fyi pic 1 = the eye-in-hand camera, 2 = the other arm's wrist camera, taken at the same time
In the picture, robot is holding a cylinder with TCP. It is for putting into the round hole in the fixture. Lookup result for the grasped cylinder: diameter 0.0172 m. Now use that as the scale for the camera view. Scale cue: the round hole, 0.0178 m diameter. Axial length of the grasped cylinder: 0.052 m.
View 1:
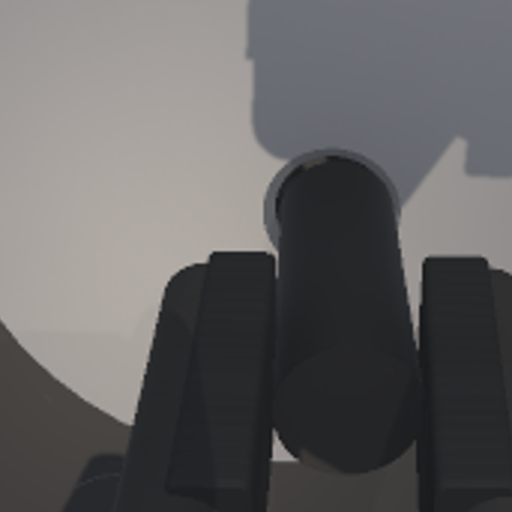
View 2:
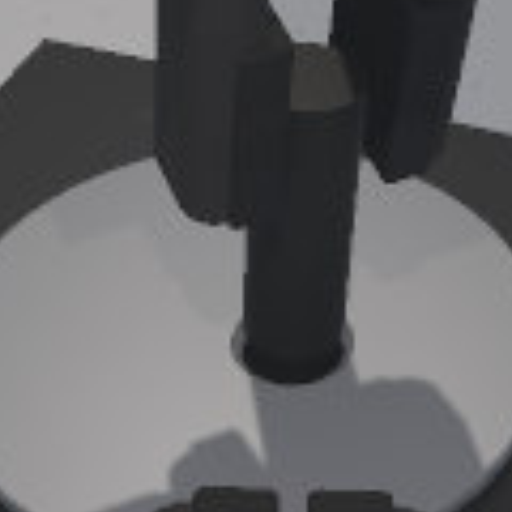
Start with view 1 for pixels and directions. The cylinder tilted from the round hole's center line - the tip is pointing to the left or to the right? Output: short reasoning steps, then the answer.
Tip at (337, 213)
50 mm back along its center line: (349, 404)
If it were straight, that would be at (327, 381)
The difference has a component of 23.1 px to the right
At about 8.86 px/mm, that's 23.1 / 8.86 = 2.6 mm
Its tail end leans asin(2.6 / 50) = 3° that way, so its tip points to the left
Answer: left
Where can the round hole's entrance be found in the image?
(332, 213)
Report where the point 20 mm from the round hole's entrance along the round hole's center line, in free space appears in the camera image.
(328, 268)
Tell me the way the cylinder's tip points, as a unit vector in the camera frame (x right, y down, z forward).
[-0.12, -0.38, 0.92]
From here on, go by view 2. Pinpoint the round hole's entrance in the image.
(292, 341)
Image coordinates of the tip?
(293, 323)
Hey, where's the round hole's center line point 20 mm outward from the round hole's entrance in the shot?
(289, 252)
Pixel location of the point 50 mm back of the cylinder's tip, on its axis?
(309, 84)
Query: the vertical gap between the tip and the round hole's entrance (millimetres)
2.9 mm
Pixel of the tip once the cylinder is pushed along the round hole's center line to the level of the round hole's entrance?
(293, 335)
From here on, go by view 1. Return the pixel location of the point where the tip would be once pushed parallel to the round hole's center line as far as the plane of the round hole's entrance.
(337, 205)
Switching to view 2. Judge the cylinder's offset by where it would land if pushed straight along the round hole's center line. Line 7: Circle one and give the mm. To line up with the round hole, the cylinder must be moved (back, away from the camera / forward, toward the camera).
Forward, toward the camera, 1.5 mm
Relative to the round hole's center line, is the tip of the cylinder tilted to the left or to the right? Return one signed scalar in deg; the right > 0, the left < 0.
-4
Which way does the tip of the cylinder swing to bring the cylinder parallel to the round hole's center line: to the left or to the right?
right
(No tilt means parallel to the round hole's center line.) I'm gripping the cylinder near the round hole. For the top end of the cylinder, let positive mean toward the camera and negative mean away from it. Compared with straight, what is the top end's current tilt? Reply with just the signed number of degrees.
2
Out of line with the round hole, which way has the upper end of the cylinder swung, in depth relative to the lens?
Toward the lens
